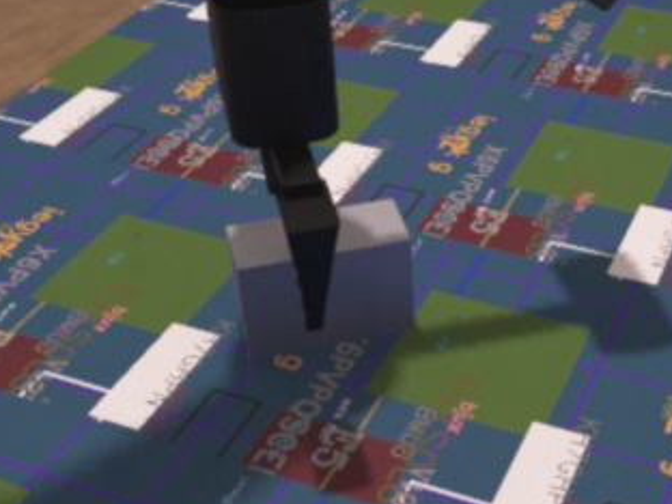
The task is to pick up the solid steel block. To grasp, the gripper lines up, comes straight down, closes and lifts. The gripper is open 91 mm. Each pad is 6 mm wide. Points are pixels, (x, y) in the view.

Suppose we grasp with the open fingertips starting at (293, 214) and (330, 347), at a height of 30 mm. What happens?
It's held firmly, and lifts cleanly.
